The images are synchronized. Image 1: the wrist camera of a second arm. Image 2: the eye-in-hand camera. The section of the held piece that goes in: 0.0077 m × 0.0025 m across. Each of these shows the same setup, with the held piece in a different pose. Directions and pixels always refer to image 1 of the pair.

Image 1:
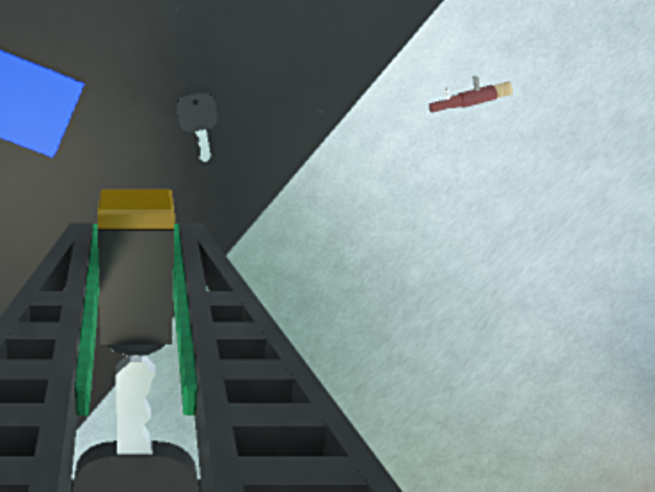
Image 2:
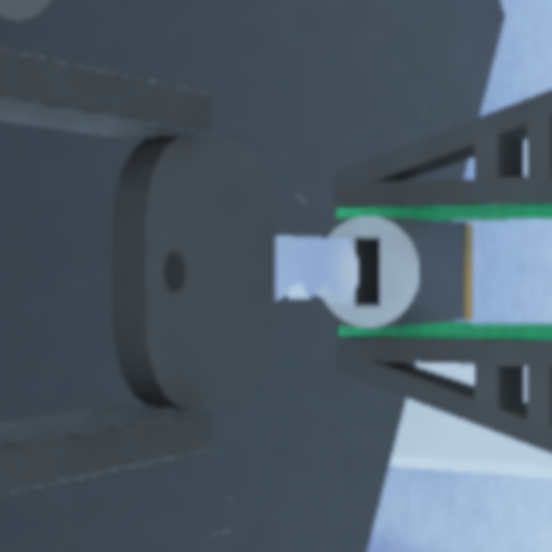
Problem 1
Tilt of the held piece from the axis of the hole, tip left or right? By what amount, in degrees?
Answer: 0°
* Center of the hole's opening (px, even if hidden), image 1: (136,328)

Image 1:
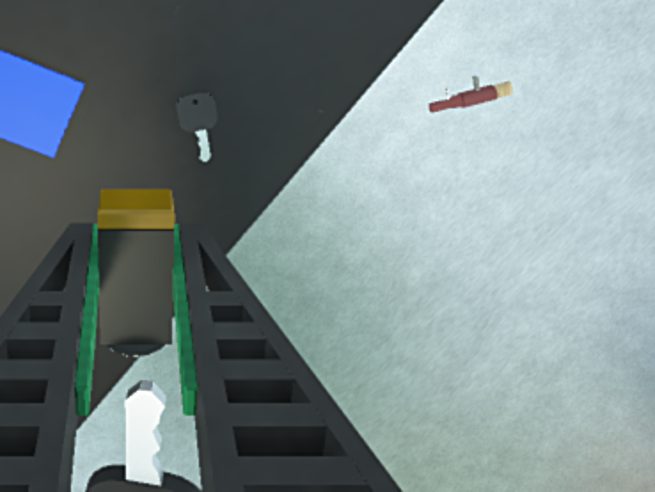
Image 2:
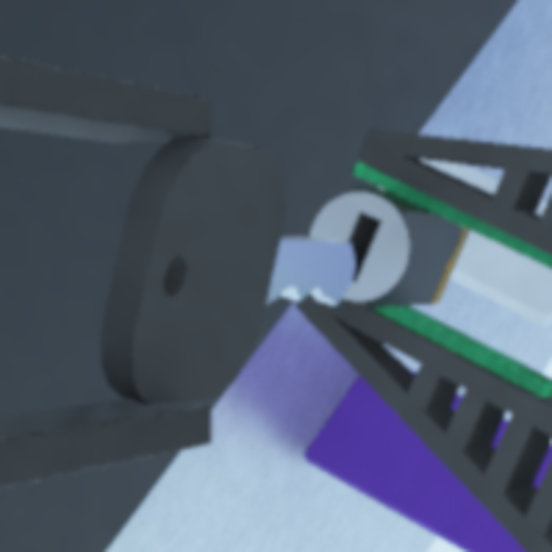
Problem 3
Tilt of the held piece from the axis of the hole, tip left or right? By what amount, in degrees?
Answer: 0°
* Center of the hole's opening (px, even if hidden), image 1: (136,328)

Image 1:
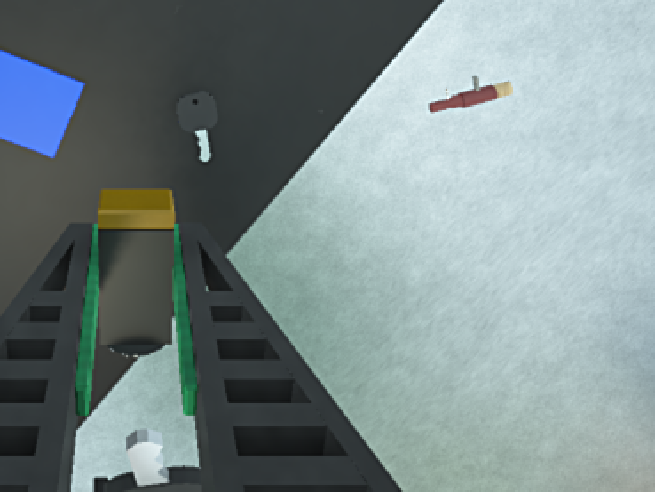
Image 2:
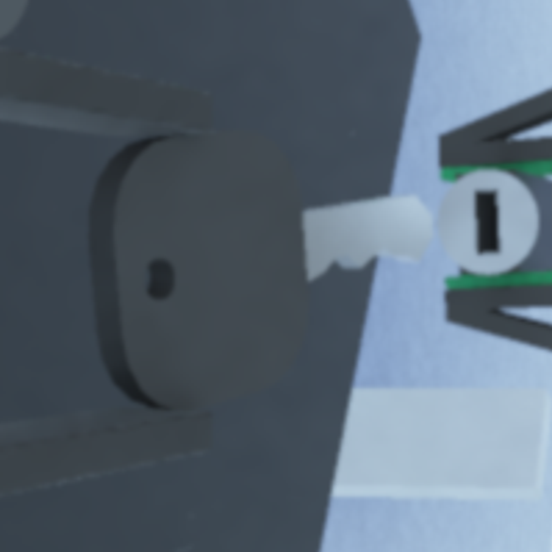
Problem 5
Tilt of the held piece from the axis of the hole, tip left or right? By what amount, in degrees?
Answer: 7° left
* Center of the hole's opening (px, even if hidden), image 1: (136,328)

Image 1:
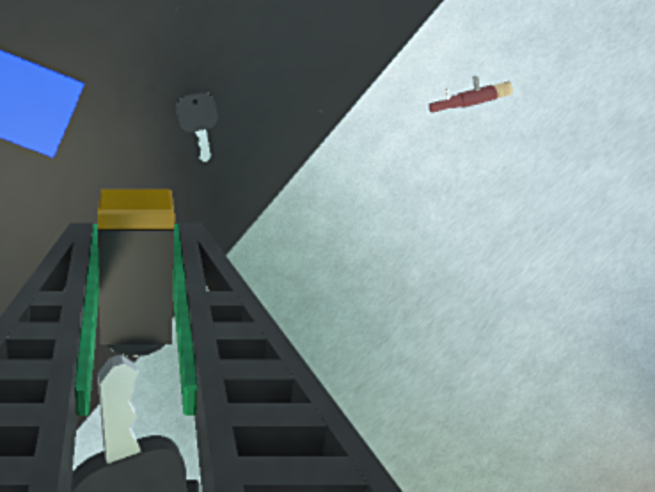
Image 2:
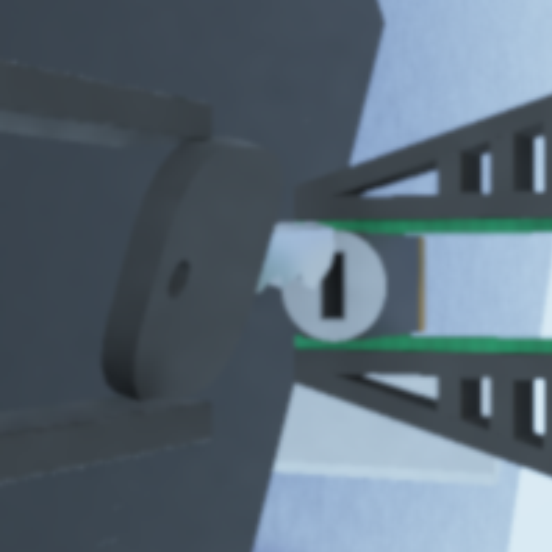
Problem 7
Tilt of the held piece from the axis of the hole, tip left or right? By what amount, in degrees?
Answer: 3° left
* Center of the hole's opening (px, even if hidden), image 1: (136,328)

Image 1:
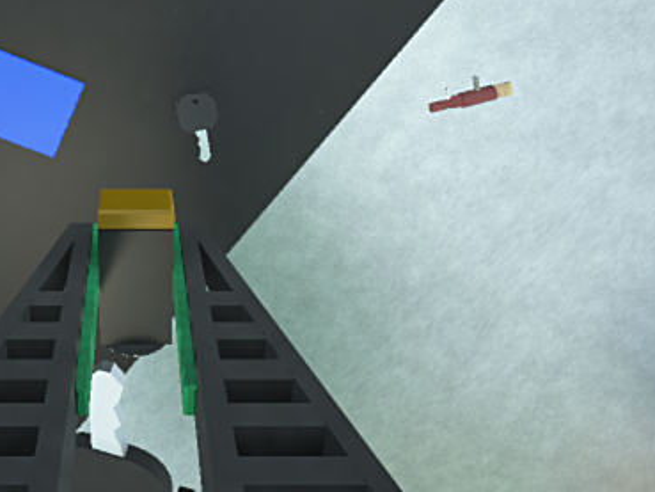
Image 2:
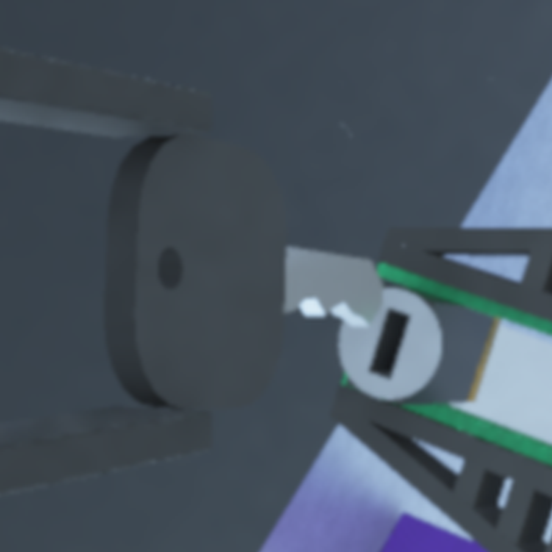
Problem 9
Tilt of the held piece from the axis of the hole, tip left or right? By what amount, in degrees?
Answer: 1° left
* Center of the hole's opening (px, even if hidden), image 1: (136,328)

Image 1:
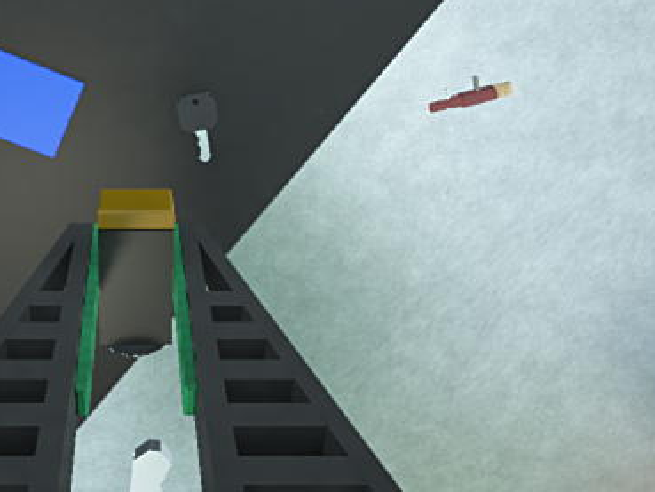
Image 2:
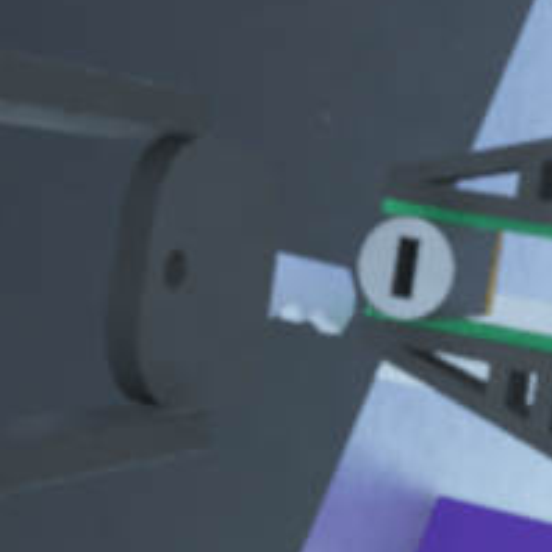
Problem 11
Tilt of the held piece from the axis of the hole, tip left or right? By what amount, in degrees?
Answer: 5° right
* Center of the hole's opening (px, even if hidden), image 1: (136,328)
